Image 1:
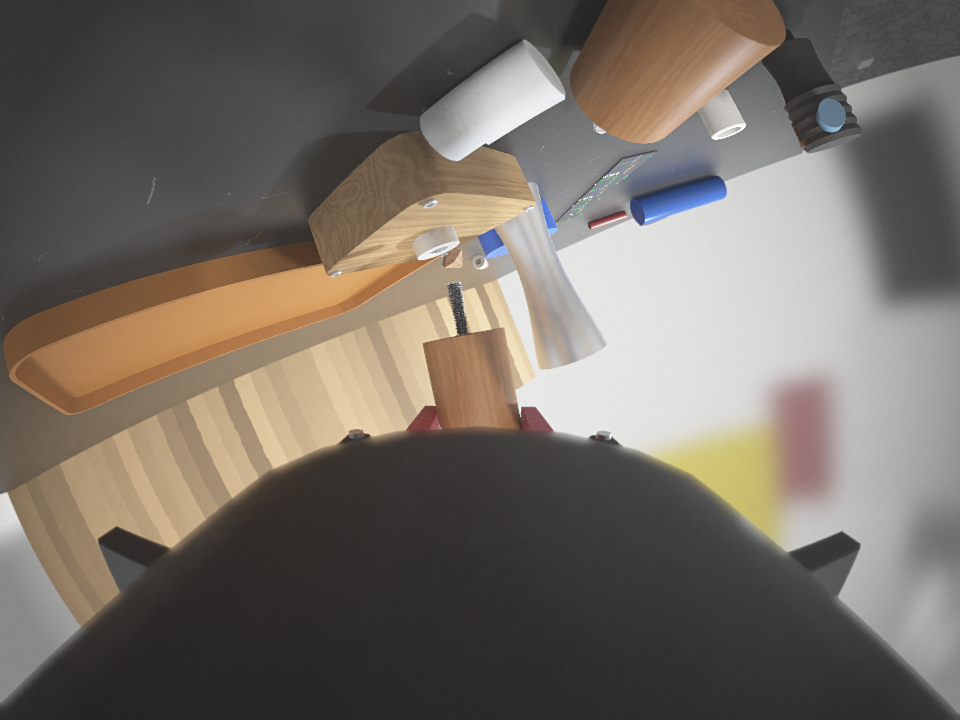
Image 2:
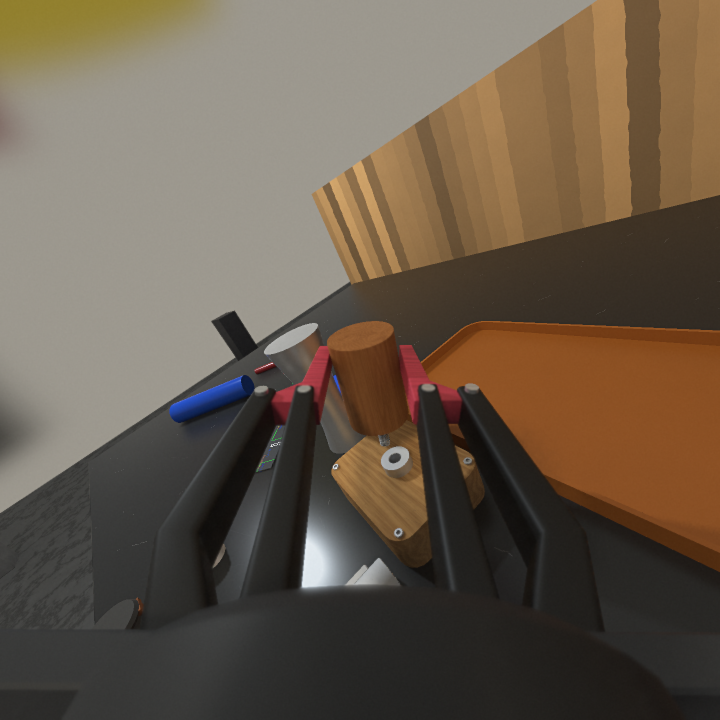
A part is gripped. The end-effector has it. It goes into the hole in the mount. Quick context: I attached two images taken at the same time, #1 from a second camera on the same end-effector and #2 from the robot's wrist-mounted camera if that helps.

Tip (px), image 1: (453, 283)
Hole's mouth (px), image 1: (438, 250)
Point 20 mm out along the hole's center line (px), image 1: (457, 297)
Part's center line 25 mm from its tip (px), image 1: (465, 346)
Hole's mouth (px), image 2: (394, 457)
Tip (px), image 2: (385, 443)
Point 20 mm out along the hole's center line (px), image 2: (382, 433)
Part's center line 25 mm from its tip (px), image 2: (377, 408)
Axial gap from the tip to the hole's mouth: 14 mm
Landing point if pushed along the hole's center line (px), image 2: (394, 460)
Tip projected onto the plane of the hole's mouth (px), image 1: (439, 249)
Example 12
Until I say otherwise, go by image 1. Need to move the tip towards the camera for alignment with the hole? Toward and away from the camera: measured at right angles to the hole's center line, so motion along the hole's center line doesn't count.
No
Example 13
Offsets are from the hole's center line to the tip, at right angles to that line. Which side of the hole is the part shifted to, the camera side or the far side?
The camera side, 2 mm.
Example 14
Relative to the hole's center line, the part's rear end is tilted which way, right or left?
Left
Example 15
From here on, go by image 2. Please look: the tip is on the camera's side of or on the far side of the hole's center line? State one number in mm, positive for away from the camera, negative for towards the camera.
-2
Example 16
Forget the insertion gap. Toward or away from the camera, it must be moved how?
Away from the camera
